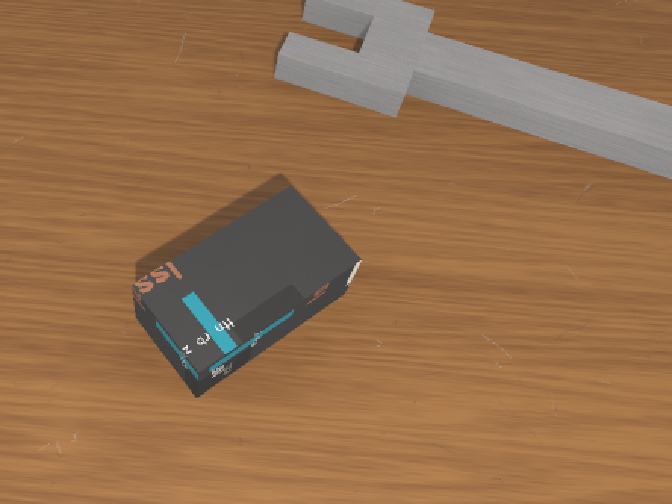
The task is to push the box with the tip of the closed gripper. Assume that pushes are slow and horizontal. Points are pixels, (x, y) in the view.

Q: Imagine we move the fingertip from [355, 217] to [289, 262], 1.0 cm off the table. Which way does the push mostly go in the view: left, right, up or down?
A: left

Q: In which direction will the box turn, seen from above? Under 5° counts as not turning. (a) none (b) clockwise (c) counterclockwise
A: a
